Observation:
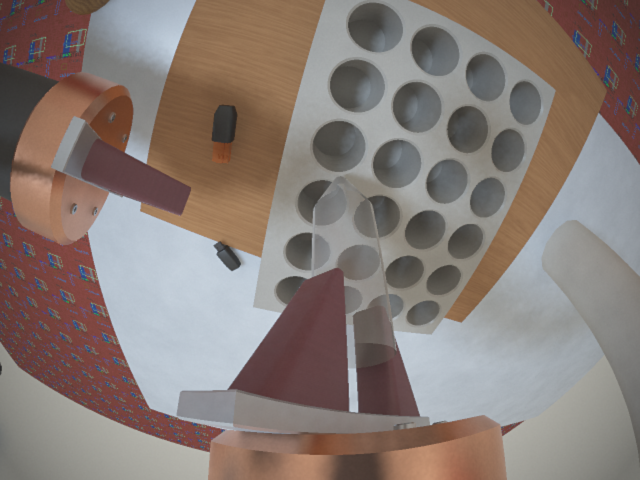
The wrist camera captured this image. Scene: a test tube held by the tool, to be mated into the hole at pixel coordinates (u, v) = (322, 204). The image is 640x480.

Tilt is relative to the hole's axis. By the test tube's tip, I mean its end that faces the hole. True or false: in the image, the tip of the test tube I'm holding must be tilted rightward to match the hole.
False
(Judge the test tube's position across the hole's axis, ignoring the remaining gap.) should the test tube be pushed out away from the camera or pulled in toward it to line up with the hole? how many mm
pushed out away from the camera, 15.7 mm
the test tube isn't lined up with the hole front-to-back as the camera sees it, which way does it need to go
back, away from the camera
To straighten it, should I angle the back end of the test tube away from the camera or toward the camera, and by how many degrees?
Toward the camera, 18 degrees
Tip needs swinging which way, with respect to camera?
Away from the camera.
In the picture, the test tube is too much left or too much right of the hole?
Too much right
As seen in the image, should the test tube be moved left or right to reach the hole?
Left
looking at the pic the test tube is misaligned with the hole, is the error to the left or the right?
to the right
